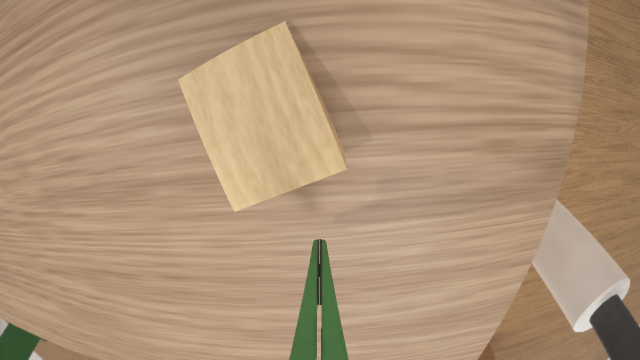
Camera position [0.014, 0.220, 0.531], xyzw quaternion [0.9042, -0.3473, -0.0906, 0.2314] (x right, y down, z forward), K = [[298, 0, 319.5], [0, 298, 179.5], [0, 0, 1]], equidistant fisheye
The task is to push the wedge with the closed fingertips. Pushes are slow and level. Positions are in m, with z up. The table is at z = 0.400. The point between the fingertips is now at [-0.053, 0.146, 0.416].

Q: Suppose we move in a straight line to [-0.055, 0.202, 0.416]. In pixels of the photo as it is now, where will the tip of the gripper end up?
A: [231, 172]

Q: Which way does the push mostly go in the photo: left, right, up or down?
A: left

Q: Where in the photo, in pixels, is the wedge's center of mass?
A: [266, 132]

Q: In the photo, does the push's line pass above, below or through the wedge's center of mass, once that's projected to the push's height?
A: Below it

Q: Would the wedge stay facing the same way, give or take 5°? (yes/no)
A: no
